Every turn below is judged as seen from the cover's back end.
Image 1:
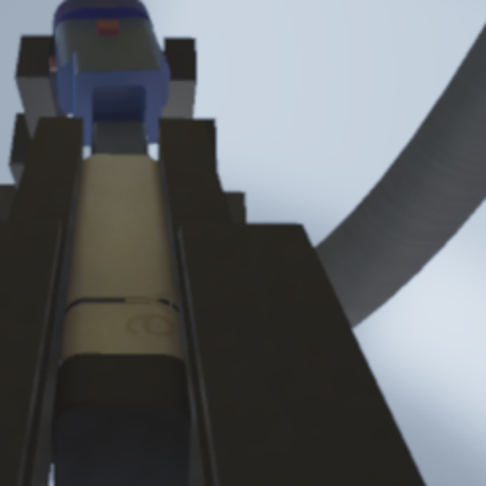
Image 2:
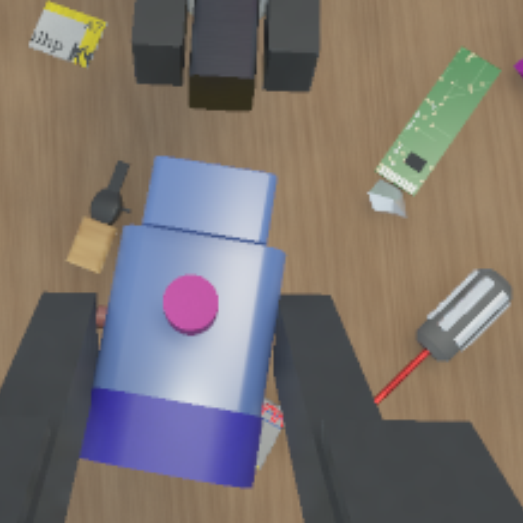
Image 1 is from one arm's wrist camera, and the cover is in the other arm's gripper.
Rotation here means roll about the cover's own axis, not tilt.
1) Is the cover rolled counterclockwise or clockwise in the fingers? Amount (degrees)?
counterclockwise, 1 deg
